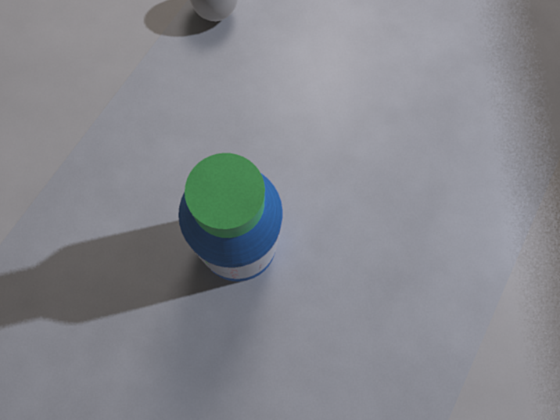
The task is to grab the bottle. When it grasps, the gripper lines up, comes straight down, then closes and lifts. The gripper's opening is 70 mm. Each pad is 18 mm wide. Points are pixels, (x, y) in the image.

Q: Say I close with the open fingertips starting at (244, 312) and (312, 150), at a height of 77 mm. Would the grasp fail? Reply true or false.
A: true
